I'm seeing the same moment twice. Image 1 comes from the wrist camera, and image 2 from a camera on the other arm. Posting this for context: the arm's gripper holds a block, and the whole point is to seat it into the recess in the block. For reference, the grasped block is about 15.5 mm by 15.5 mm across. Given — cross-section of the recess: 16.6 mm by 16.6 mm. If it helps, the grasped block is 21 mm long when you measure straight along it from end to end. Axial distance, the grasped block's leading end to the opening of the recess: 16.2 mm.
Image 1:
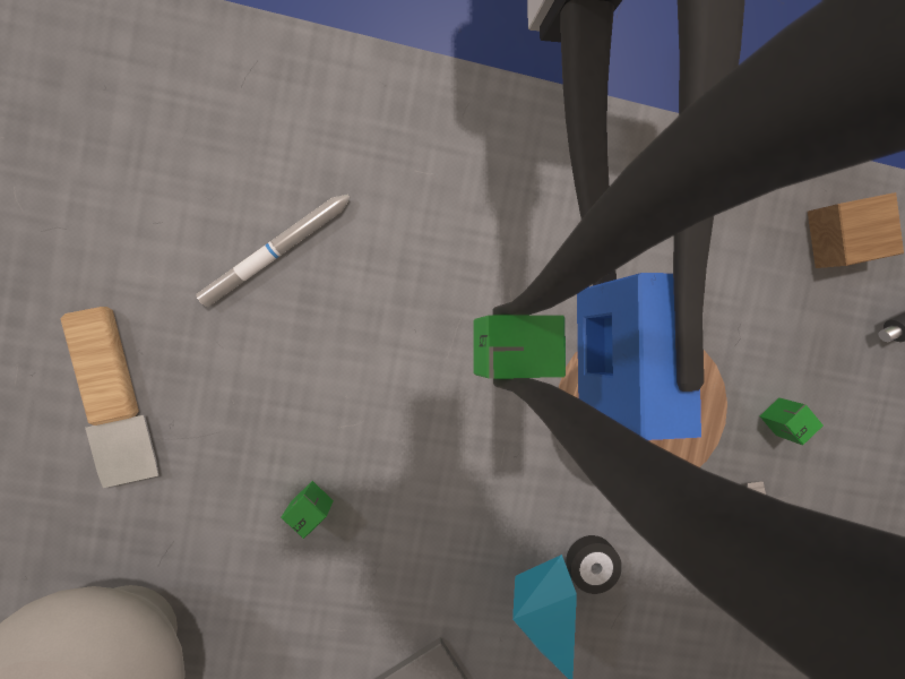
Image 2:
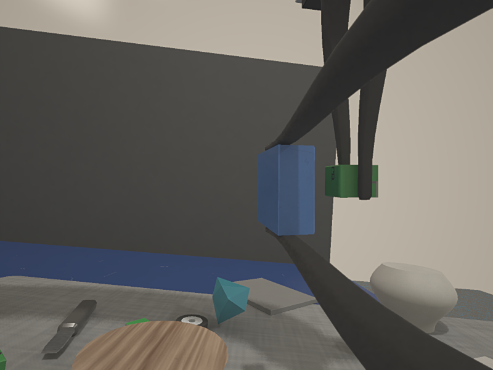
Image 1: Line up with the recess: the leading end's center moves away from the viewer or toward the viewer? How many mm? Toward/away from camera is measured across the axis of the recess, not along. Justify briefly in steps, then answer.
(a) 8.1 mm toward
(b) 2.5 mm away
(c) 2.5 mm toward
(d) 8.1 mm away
Image 1: leading end at (554, 346), recess at (597, 345)
Image 2: leading end at (331, 181), recess at (300, 197)
Let g be the gap along the axis, d the offset away from image 1's camera, and s the offset downward in image 1
s ≈ 0.1 mm
In image 1 it looks 10.9 mm out along the axis: 0.89 g + 0.45 d = 10.9
In image 2 it looks -8.1 mm across the axis (down is positive): 1.0 d - 0.07 s = -8.1
Solving: g = 16.3 mm, d = -8.1 mm
Answer: d
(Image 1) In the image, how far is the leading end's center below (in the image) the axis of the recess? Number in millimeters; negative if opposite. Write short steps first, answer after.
Leading end at (554, 346), recess at (597, 345)
Gap along the axis ≈ 16.2 mm
Pushed straight in, it lands at (610, 345)
Its miss has a component of 0.4 px toward the bottom of the picture
Scale that way ≈ 3.57 px/mm
Offset = 0.4 / 3.57 = 0.1 mm
Answer: 0.1
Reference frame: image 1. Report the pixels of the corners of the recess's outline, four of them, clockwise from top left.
(584, 318), (610, 314), (611, 375), (584, 372)
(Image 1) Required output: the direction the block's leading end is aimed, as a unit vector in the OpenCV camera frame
[0.98, 0.00, 0.19]
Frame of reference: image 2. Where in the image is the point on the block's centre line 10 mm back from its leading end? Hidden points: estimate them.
(350, 181)
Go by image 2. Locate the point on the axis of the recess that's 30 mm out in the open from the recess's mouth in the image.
(357, 197)
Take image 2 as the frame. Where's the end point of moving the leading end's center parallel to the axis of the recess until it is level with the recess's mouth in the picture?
(300, 181)
